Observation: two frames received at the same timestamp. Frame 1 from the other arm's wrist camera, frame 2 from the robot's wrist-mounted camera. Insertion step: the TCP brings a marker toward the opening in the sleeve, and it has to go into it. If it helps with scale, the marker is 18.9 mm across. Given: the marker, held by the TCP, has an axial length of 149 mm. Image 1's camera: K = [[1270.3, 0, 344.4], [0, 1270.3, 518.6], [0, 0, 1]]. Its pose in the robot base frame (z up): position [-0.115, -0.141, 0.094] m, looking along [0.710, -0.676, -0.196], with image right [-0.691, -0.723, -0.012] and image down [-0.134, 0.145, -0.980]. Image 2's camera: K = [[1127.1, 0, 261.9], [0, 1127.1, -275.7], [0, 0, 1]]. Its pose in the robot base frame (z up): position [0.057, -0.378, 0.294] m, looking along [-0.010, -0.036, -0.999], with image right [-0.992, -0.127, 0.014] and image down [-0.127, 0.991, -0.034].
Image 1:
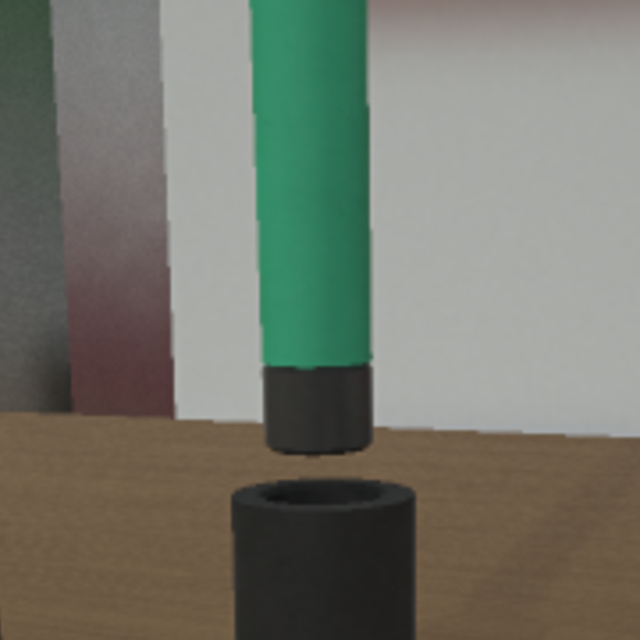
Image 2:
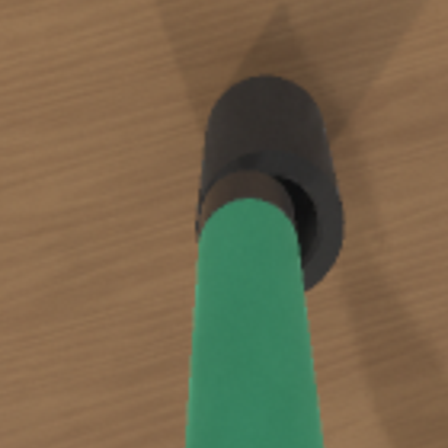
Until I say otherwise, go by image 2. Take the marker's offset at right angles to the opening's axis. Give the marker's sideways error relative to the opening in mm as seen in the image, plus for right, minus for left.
-5 mm
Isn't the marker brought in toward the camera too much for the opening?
Yes
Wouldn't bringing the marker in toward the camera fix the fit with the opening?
No
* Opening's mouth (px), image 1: [323, 493]
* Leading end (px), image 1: [319, 447]
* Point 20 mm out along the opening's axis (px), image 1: [321, 374]
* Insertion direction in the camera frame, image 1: [0.01, 0.98, 0.20]
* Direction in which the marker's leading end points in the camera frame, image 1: [0.02, 0.97, 0.22]
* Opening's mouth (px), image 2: [270, 225]
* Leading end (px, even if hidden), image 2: [247, 215]
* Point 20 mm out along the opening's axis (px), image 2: [272, 268]
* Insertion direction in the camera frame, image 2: [-0.01, 0.03, 1.00]
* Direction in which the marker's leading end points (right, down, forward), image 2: [-0.03, 0.01, 1.00]
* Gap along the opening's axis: 7 mm
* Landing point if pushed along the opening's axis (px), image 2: [247, 202]
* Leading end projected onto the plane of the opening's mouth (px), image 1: [319, 486]
